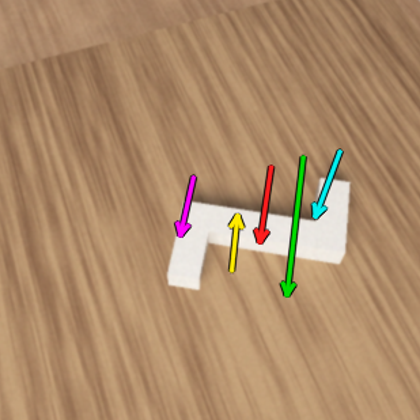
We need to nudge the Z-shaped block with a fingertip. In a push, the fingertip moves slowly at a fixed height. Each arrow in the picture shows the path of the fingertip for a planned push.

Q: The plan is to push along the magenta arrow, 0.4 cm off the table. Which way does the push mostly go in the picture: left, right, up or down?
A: down

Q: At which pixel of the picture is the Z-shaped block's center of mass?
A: (261, 232)

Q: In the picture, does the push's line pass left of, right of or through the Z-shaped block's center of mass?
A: Left of it

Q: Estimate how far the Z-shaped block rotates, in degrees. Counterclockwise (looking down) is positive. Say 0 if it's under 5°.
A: 24
